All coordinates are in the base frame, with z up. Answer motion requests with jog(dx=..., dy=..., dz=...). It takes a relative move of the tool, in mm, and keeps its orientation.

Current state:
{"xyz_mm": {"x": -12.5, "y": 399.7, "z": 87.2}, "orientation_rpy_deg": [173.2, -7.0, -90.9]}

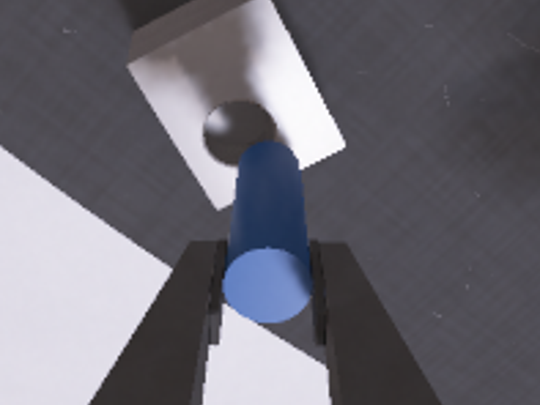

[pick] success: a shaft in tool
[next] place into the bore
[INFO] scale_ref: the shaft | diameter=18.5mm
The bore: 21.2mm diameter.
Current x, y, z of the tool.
{"x": -12.5, "y": 399.7, "z": 87.2}
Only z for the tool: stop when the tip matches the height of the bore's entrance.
jog(dx=0.0, dy=0.0, dz=-5.9)
